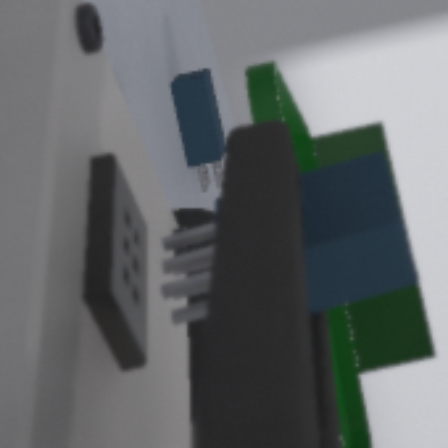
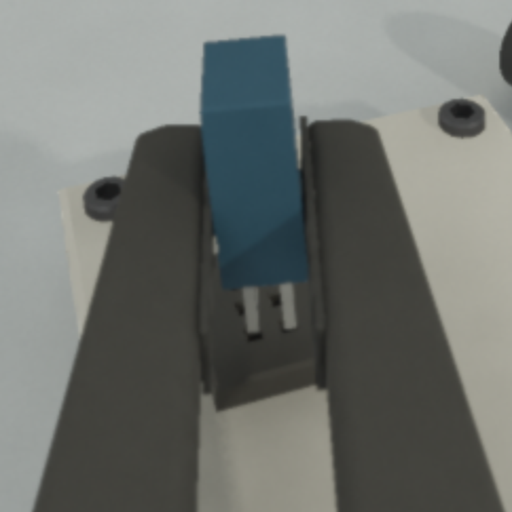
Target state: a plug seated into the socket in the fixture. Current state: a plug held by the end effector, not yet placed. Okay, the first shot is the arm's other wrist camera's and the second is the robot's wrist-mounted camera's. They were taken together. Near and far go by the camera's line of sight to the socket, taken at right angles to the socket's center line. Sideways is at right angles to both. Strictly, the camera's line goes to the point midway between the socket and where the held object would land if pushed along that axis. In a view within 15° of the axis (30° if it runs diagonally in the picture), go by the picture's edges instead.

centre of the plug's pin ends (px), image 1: (168, 280)
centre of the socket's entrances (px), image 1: (131, 255)
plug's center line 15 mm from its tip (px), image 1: (304, 241)
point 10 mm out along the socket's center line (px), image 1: (221, 235)
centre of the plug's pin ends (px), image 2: (271, 298)
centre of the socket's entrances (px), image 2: (261, 302)
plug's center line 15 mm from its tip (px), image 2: (255, 167)
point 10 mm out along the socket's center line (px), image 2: (256, 222)
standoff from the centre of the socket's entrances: 4.0 mm
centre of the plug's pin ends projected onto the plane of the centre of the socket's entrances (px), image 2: (273, 331)
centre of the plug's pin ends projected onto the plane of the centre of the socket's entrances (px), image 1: (131, 288)
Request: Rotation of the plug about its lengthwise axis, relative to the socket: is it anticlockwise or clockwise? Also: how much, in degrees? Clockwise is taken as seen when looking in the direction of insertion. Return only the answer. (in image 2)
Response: clockwise, 14°
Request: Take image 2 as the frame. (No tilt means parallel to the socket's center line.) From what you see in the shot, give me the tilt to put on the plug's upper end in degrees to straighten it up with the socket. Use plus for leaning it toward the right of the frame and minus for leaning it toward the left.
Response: 2°
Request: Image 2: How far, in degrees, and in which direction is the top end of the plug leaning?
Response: 2° to the left
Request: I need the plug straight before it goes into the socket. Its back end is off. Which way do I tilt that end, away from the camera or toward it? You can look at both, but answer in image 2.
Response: Toward the camera.
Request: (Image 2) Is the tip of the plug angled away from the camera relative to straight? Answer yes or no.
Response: no
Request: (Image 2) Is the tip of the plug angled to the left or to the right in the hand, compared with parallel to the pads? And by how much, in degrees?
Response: right, 4°
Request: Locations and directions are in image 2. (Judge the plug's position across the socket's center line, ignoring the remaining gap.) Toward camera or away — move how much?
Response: 3.8 mm away from the camera.
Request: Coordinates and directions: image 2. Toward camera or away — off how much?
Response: 3.8 mm toward the camera.
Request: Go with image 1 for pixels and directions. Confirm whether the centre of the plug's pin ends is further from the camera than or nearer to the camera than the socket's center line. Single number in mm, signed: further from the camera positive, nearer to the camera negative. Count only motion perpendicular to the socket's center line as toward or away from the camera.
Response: -2.2
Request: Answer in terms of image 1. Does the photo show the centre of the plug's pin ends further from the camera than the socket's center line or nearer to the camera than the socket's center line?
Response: nearer
